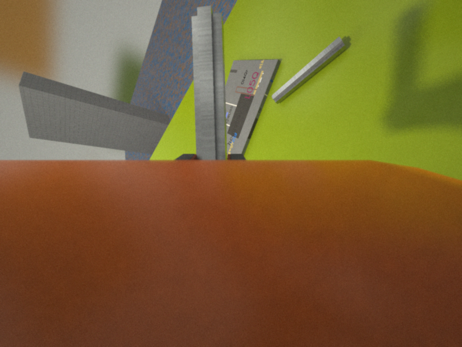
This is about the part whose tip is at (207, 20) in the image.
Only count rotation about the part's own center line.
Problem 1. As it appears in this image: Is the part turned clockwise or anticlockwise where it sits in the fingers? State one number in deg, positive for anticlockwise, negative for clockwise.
+6
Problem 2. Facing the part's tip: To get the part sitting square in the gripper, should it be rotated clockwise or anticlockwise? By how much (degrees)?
Anticlockwise, 6 deg
